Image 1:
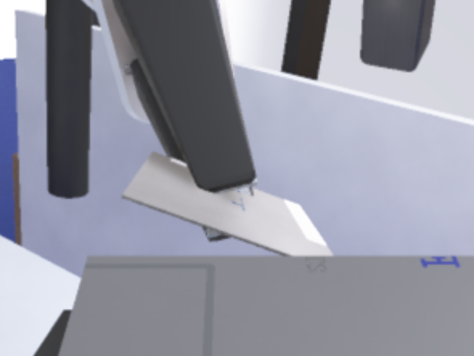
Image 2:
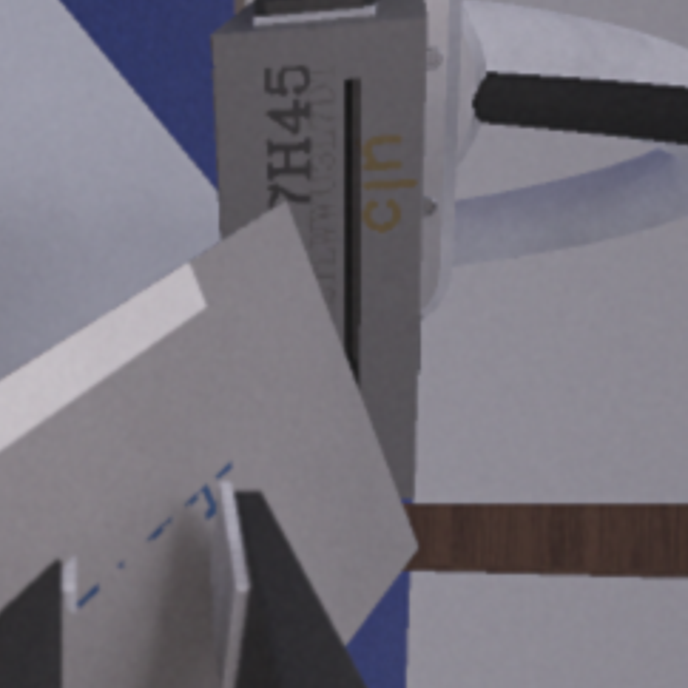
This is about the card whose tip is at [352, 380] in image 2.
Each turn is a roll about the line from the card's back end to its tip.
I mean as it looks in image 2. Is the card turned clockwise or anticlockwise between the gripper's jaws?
anticlockwise

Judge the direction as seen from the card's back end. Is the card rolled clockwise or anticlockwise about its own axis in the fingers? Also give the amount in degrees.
29.1° anticlockwise
